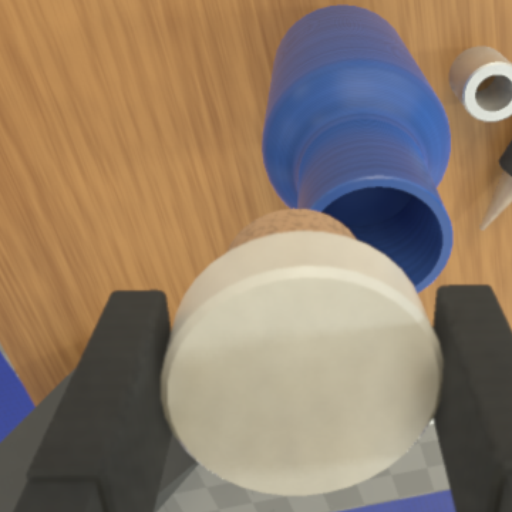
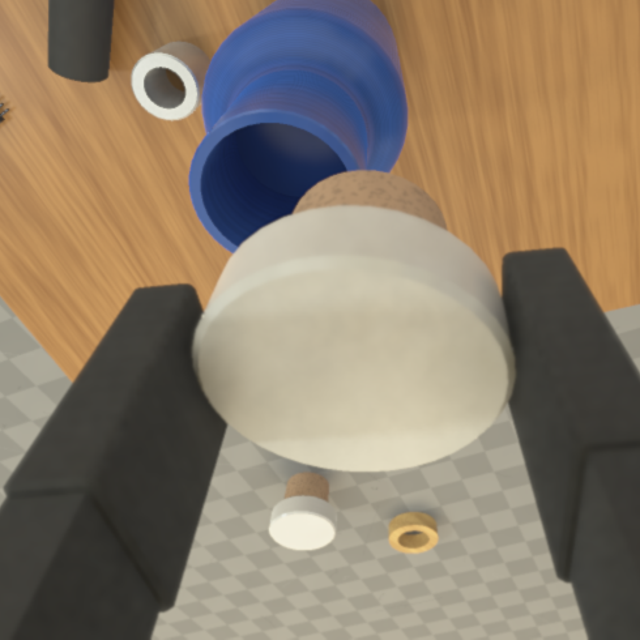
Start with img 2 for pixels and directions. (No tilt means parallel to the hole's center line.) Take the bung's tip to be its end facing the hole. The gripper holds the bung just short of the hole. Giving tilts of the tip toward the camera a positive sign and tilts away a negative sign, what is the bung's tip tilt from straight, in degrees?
+6°
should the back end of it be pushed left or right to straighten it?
right
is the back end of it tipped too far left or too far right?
left
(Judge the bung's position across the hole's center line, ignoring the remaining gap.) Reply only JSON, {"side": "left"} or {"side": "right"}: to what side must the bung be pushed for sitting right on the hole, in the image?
{"side": "left"}
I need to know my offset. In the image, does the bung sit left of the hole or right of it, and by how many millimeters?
Right of it, 17 mm
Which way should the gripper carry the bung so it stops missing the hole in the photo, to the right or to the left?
It should carry it to the left.
